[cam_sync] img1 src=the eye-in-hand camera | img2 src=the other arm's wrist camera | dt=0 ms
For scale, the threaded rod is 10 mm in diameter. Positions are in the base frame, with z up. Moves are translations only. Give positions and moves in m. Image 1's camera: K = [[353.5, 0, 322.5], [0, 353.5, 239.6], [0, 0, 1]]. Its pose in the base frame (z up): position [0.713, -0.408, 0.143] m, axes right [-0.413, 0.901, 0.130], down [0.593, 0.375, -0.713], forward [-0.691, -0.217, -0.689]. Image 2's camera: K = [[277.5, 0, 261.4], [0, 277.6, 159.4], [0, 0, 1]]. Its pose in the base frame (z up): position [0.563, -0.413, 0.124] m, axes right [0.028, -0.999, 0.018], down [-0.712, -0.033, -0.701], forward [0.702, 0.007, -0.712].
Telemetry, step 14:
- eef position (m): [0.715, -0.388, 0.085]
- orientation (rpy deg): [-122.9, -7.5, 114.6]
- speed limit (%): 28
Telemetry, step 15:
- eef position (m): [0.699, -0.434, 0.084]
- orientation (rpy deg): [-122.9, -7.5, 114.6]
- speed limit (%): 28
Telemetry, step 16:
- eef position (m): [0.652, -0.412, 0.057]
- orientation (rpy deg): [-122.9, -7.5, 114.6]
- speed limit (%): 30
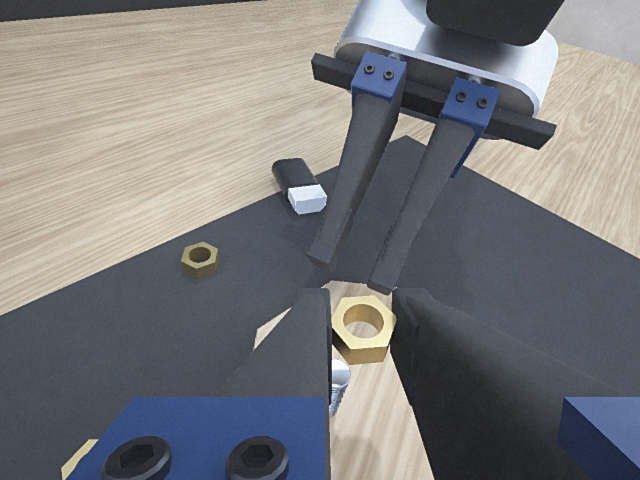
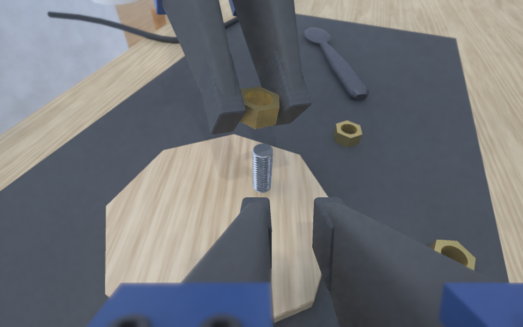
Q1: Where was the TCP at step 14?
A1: [0.715, -0.388, 0.085]
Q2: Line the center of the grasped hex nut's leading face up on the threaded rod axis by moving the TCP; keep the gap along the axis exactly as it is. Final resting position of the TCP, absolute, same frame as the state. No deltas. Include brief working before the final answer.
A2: Now at [0.652, -0.412, 0.057]
Move by [0.002, -0.003, 0.000]
x: 0.652 + 0.002 = 0.654
y: -0.412 - 0.003 = -0.415
z: 0.057 + 0.000 = 0.057
Final answer: [0.654, -0.415, 0.057]
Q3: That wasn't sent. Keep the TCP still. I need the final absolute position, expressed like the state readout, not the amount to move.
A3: [0.652, -0.412, 0.057]
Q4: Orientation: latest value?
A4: [-122.9, -7.5, 114.6]
